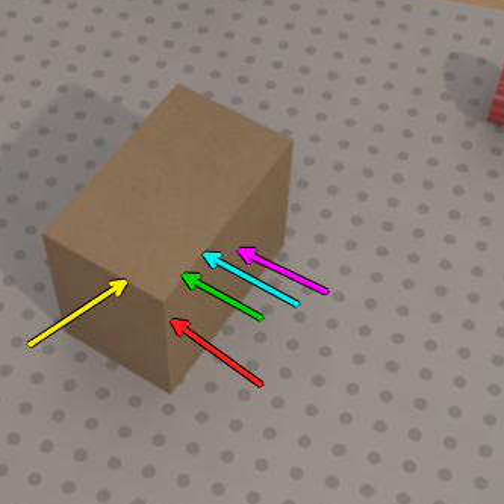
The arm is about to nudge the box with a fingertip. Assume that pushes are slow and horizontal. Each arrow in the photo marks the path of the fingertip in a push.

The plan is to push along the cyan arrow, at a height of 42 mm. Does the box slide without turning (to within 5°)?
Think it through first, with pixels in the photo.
The push goes from (296, 304) to (205, 254).
In the photo, it goes mostly left.
The center of mass is at (174, 239).
The push's line passes through the center of mass.
Pushing left, through the center of mass, slides it with almost no turn.
Answer: Yes
